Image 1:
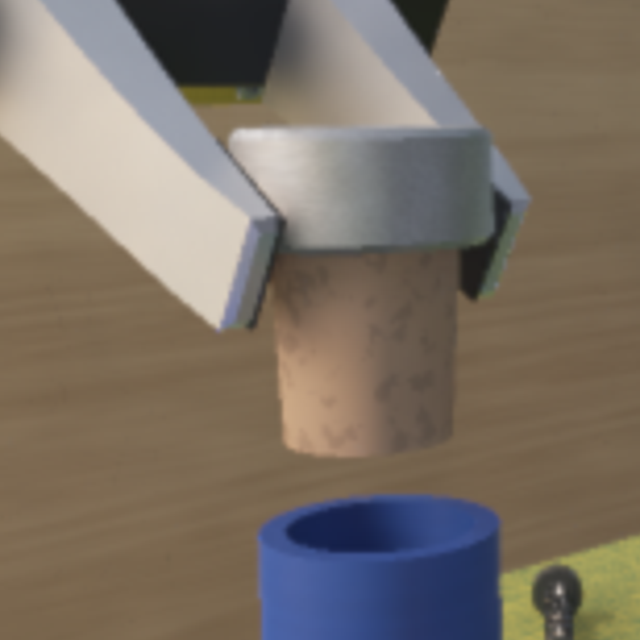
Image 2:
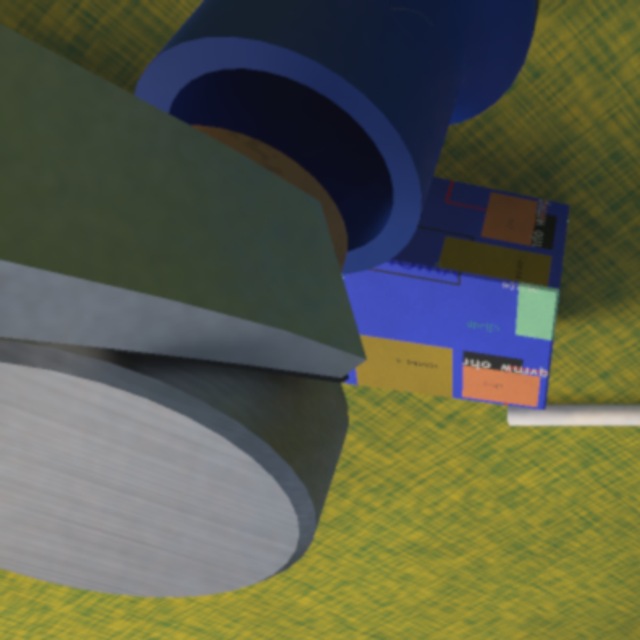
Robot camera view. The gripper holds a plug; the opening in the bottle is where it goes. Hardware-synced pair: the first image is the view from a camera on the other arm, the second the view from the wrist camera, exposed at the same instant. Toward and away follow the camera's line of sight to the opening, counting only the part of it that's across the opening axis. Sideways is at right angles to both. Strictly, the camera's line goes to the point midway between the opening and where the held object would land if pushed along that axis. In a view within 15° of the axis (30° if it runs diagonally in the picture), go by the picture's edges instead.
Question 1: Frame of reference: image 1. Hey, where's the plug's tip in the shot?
[370, 437]
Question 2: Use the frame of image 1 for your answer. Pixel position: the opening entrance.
[380, 525]
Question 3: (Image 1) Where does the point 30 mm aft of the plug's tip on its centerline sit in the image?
[363, 185]
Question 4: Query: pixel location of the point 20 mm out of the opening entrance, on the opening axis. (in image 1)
[376, 359]
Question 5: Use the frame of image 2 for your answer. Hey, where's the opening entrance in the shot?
[285, 170]
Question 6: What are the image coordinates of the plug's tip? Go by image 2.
[242, 218]
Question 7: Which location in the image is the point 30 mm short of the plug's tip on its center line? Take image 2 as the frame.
[123, 433]
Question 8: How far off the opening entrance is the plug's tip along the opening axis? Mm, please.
11 mm
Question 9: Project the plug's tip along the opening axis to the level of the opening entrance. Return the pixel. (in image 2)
[272, 163]
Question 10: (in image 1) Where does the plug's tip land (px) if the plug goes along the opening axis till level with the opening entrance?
[372, 523]
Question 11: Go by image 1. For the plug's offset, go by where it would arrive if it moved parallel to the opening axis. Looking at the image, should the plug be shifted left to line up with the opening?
No
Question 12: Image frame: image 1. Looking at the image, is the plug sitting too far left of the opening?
Yes
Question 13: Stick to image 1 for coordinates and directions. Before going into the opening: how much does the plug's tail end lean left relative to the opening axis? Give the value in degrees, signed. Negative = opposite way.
0.0
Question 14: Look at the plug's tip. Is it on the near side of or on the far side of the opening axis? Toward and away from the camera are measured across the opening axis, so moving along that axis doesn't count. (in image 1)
far side
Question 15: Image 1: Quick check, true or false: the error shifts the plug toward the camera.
False
